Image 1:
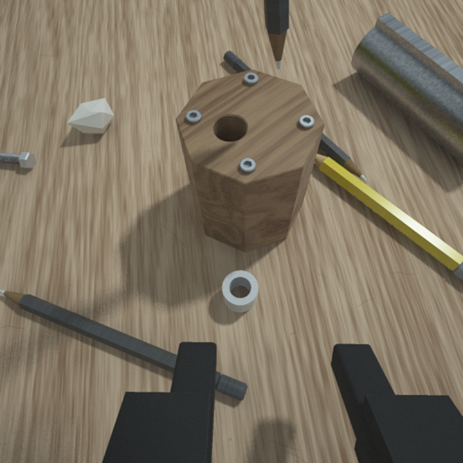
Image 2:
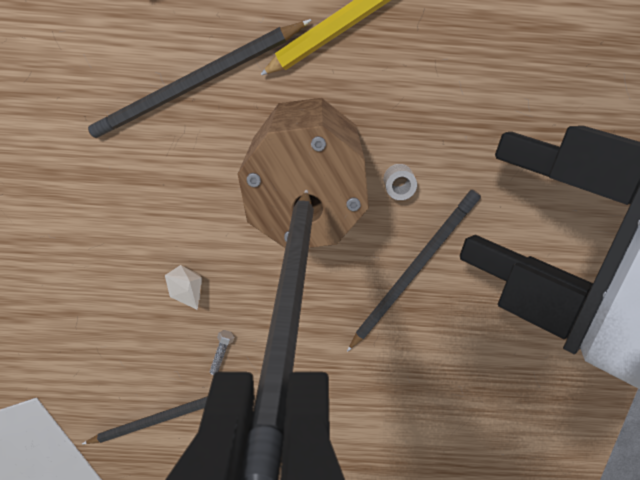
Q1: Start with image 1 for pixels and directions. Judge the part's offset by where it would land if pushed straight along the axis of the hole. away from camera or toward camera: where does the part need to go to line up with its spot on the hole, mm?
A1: toward camera, 4 mm

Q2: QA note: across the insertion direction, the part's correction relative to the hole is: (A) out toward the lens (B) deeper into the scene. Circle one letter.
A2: A

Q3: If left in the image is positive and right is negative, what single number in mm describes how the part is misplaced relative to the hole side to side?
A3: -18 mm

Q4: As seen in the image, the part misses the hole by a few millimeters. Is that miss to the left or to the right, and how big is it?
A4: To the right, 18 mm

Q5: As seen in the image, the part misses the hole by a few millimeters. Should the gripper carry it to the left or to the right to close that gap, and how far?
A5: To the left, 18 mm

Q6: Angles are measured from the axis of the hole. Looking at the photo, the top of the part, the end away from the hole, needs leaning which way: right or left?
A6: right

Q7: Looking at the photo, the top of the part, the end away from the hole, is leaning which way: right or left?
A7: left

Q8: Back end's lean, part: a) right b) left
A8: b
